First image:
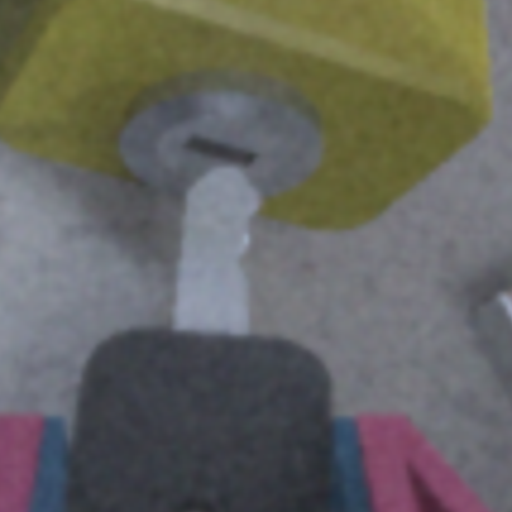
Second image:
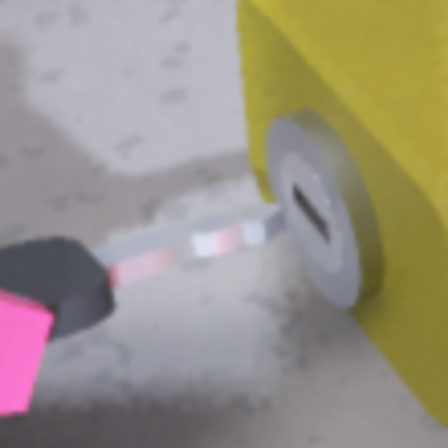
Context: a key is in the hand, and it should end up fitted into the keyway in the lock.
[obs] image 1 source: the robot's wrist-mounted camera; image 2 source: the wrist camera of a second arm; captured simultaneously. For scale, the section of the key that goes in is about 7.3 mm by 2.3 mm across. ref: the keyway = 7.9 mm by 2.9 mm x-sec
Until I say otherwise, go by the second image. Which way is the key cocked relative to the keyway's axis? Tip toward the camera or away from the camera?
Toward
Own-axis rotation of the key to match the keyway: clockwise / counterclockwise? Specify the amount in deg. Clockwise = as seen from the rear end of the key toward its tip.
26° clockwise
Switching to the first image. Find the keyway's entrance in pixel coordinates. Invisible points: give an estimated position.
(221, 151)
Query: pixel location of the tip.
(226, 174)
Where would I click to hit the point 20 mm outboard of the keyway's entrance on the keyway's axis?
(216, 326)
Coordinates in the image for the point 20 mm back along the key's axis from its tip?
(210, 348)
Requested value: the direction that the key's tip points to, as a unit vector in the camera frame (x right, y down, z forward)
[0.08, -0.86, 0.49]
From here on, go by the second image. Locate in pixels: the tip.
(280, 216)
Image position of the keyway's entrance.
(311, 212)
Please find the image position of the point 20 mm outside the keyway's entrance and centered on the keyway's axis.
(128, 283)
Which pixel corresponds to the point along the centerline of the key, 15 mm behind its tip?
(137, 258)
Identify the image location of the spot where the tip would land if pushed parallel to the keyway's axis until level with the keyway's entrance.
(311, 204)
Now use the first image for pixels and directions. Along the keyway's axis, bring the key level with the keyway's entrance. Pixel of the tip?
(227, 145)
